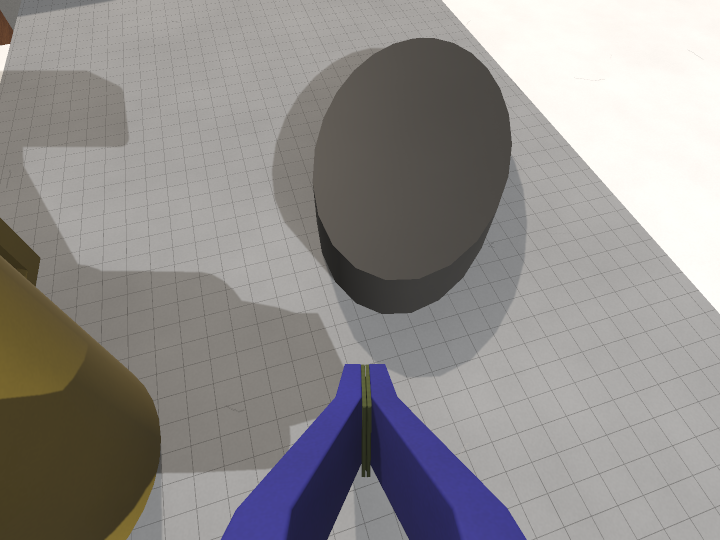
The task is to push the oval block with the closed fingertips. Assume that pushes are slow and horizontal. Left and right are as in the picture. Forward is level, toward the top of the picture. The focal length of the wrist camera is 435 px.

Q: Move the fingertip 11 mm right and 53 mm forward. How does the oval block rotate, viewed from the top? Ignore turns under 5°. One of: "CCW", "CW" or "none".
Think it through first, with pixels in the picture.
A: The push goes from (364, 396) to (393, 253).
In the picture, it goes mostly up.
The center of mass is at (412, 152). Projected to the push's height, it's at (413, 145).
The push's line passes through the center of mass.
Pushing up, through the center of mass, slides it with almost no turn.
Answer: none

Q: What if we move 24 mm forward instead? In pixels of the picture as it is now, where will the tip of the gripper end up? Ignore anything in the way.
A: (364, 324)

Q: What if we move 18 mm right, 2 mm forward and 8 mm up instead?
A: (430, 379)

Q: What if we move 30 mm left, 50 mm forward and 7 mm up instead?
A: (278, 246)

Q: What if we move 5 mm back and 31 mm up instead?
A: (367, 374)

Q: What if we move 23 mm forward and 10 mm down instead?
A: (363, 338)
